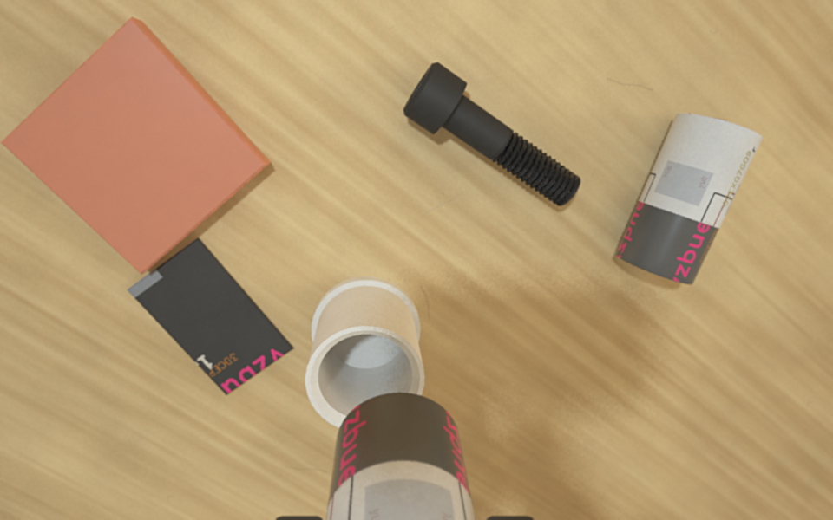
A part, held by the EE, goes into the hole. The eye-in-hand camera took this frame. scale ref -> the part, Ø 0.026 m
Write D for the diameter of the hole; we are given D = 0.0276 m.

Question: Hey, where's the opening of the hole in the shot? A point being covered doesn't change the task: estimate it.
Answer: [365, 380]
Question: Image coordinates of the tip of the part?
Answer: [398, 443]
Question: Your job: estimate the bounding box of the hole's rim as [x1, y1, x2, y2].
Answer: [317, 337, 412, 422]
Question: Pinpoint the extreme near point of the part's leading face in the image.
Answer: [397, 391]
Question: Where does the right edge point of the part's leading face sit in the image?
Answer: [459, 440]
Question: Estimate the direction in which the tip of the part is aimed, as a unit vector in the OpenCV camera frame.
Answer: [-0.05, -0.36, 0.93]
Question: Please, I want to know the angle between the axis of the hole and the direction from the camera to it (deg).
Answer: 28 deg
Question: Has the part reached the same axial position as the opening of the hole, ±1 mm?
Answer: No
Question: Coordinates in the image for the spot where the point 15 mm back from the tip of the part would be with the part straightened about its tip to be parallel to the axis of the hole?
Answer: [402, 491]
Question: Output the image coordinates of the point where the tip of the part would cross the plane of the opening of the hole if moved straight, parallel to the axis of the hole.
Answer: [390, 355]
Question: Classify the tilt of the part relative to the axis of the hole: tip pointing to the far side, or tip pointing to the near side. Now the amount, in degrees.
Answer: Near side, 5 deg
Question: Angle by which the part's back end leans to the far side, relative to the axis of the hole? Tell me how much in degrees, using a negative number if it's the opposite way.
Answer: 5
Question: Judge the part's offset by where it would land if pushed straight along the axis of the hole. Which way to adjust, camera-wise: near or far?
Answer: Far.
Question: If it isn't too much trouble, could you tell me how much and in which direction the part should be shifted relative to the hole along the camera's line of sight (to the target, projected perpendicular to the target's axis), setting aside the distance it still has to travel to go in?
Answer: 8 mm away from the camera
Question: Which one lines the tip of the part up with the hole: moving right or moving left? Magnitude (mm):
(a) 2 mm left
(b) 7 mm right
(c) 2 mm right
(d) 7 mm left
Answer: d
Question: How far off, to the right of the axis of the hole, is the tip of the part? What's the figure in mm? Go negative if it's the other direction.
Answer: 7
